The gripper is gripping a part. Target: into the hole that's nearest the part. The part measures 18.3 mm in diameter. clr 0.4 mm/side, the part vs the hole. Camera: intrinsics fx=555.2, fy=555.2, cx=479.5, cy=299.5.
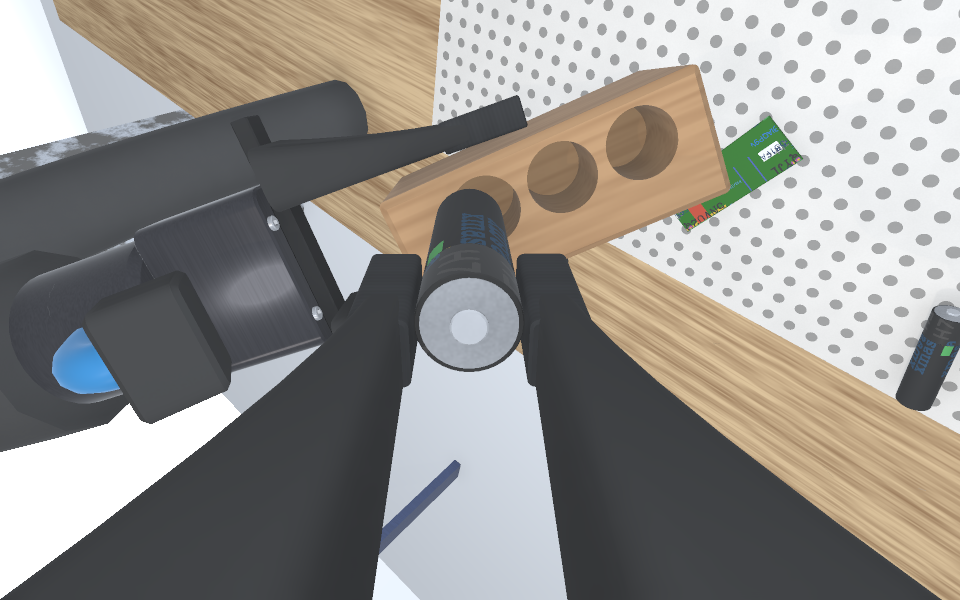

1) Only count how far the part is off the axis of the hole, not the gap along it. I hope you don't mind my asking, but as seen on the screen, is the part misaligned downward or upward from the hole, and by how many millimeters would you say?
Downward, 3 mm
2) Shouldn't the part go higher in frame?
Yes
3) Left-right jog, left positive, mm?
-5 mm
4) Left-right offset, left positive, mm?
5 mm
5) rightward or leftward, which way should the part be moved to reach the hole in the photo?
rightward
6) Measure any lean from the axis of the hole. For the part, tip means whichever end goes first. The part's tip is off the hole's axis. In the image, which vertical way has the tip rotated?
Up
